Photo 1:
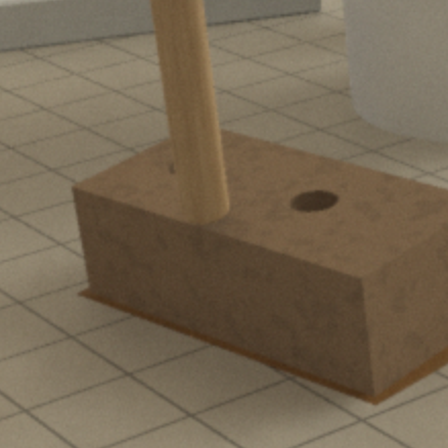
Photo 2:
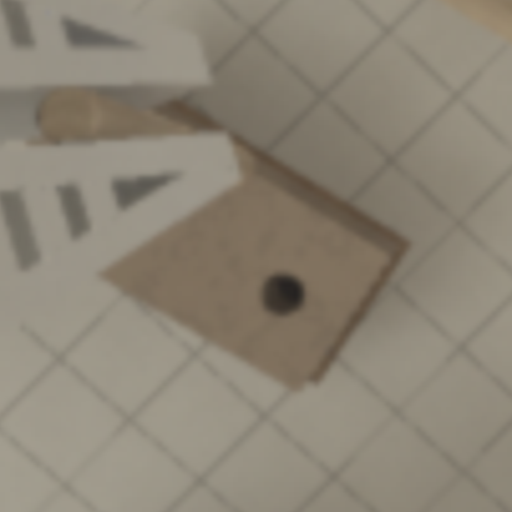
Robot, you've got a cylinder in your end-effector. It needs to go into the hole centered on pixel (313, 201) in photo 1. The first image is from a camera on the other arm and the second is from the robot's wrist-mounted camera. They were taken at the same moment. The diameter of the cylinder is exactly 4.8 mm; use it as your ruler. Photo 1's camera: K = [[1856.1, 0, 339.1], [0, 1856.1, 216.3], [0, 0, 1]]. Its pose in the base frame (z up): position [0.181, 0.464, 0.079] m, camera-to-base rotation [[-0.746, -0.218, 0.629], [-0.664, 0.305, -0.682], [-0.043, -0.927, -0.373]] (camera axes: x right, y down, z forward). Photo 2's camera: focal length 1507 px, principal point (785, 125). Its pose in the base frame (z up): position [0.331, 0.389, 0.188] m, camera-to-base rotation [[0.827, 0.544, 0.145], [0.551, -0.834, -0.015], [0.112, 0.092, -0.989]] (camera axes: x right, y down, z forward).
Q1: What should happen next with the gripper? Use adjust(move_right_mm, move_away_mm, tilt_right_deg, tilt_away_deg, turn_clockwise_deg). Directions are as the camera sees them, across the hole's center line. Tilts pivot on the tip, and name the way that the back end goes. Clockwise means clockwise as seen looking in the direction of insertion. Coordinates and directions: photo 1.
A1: adjust(10.8, 2.9, -1, 7, 0)
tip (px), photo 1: (205, 213)
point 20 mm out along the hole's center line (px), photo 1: (291, 13)
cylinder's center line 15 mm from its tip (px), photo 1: (187, 80)
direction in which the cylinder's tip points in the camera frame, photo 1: [0.08, 0.84, 0.54]
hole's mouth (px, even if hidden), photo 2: (146, 213)
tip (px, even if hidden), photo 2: (233, 166)
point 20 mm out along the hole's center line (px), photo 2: (95, 228)
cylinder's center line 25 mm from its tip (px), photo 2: (171, 147)
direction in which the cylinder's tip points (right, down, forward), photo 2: [-0.12, 0.10, 0.99]
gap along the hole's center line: 1.6 mm
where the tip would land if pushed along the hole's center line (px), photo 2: (236, 165)
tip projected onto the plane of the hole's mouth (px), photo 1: (207, 227)
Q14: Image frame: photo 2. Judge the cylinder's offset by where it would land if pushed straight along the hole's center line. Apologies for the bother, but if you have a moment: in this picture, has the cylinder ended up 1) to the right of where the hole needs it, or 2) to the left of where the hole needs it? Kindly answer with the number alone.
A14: 1
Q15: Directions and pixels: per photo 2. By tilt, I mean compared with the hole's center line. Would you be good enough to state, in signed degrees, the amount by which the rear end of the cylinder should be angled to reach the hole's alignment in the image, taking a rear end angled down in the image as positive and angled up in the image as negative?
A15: +7°
